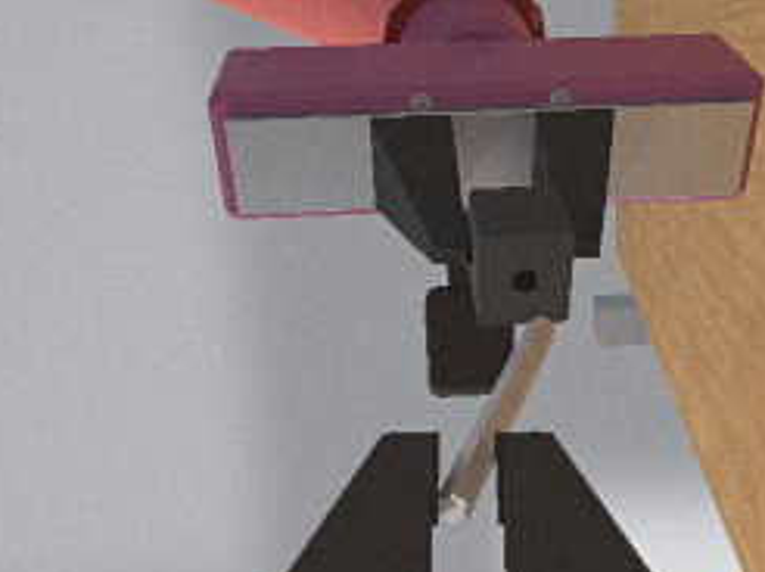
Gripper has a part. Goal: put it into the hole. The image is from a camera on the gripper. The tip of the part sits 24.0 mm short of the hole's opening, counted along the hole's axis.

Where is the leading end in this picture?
[542, 328]
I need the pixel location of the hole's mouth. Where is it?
[525, 280]
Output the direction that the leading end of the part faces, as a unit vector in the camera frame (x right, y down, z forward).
[0.31, -0.60, 0.74]
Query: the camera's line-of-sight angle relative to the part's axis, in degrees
31
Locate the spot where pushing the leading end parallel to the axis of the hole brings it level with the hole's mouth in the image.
[525, 265]
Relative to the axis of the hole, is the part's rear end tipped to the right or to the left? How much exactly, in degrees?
21° left
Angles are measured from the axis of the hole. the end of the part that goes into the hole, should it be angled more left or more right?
left
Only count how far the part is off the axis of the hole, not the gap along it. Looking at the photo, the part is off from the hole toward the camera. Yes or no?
Yes
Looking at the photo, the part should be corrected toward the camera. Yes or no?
No
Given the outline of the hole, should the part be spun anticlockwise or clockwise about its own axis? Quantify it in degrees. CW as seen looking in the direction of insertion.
Can't tell exactly from this view: probably between 6° clockwise and 24° anticlockwise. I'd look again from closer, or from another side.
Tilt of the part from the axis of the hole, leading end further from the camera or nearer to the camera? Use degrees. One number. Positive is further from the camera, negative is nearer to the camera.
7
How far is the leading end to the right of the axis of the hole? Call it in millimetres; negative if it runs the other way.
0.8
